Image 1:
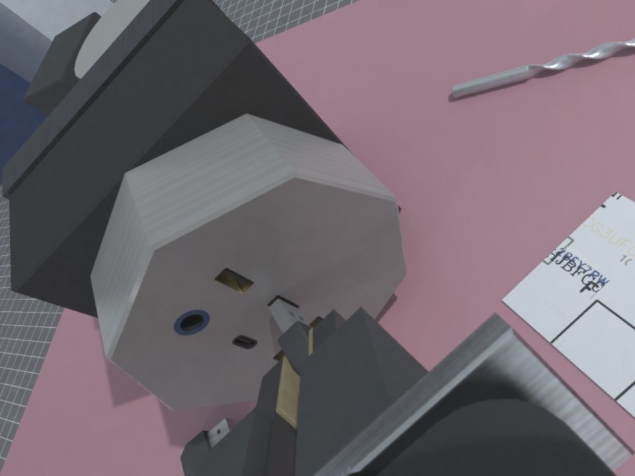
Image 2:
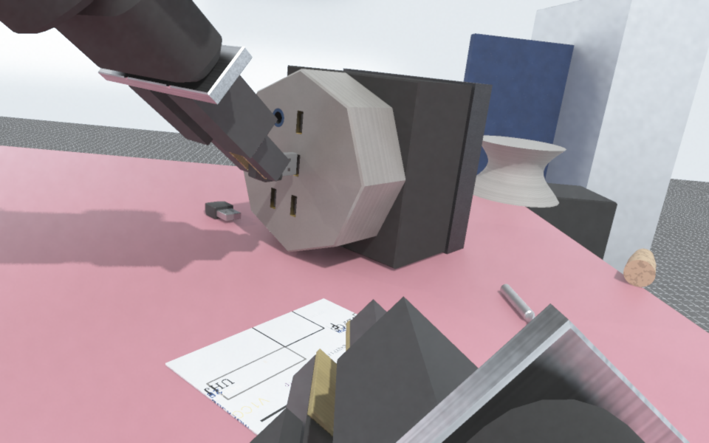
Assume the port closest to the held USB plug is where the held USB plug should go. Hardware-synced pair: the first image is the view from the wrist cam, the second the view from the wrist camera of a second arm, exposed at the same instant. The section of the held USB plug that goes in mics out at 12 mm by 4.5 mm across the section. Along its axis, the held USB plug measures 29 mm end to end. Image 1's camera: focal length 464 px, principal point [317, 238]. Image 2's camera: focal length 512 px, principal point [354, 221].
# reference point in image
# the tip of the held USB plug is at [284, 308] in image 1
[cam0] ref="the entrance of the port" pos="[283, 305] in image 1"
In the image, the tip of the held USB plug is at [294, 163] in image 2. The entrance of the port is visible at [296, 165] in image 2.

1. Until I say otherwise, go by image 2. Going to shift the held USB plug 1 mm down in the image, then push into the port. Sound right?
Yes. It's already straight, so go ahead.
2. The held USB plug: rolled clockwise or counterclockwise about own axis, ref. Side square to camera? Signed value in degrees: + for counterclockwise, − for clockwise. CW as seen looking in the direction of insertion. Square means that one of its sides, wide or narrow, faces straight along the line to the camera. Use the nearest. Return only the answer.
-15
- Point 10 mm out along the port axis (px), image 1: [296, 328]
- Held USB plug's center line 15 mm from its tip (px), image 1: [305, 343]
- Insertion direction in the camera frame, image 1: [-0.45, -0.61, 0.66]
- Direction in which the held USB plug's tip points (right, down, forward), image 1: [-0.47, -0.59, 0.66]
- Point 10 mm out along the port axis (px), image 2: [282, 166]
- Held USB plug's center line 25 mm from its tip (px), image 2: [258, 166]
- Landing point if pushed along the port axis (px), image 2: [296, 163]
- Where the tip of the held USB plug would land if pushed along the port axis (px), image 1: [281, 304]
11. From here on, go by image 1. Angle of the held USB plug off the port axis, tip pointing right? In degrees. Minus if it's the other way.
-1
